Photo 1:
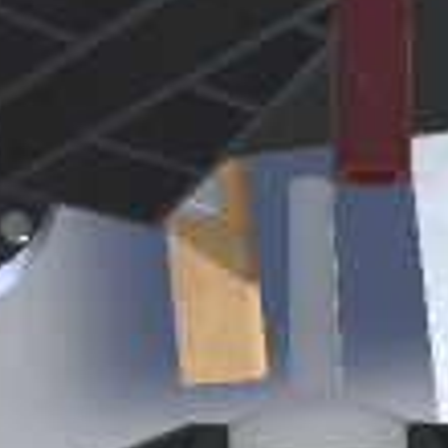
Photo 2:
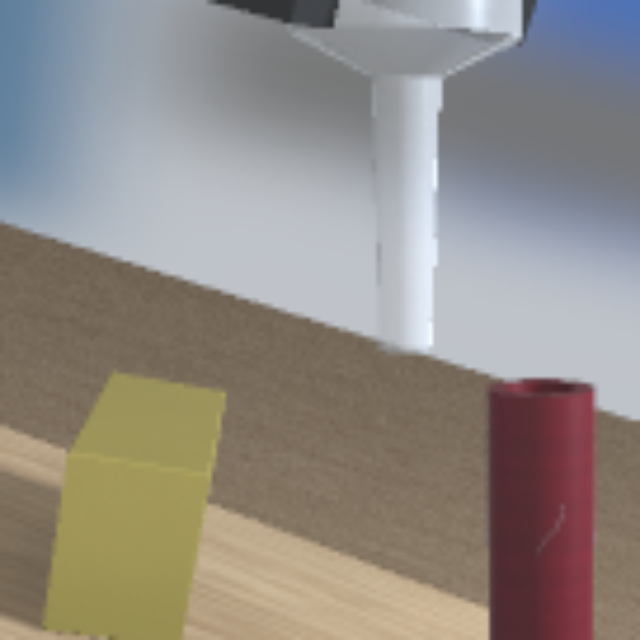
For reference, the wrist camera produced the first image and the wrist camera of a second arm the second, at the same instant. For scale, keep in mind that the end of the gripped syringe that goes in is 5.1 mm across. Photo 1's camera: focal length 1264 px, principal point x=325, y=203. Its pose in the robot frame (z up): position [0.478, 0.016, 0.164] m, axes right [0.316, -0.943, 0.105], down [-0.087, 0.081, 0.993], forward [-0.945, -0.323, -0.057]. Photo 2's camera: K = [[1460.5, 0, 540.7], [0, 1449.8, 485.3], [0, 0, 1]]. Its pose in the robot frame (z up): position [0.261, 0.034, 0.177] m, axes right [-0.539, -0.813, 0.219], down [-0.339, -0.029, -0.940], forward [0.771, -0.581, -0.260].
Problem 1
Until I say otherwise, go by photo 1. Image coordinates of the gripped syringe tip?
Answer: x=310, y=182
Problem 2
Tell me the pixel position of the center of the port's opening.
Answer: x=372, y=177
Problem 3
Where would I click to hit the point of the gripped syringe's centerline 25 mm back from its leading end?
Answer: x=317, y=435
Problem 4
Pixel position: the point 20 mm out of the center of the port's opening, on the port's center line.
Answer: x=372, y=363
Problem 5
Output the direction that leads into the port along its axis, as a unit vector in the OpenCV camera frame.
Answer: [0.01, -0.97, 0.25]
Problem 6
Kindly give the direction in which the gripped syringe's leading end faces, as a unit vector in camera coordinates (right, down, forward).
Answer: [-0.03, -0.97, 0.25]
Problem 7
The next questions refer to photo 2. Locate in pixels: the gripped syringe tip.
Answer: x=405, y=350
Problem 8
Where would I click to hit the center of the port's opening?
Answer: x=541, y=387
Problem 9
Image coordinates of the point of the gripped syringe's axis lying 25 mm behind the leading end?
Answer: x=405, y=19
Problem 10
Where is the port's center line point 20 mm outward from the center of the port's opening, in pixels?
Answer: x=541, y=128
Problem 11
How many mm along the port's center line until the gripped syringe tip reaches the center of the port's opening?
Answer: 3 mm
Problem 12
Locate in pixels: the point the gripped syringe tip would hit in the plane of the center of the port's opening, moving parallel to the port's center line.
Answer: x=406, y=387
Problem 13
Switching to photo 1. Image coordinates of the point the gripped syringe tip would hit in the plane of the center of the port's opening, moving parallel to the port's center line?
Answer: x=310, y=154
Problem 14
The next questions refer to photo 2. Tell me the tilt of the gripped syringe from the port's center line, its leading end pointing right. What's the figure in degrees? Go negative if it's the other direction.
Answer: -1
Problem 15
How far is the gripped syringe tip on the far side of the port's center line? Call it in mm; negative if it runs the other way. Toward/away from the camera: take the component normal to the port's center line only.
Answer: 1
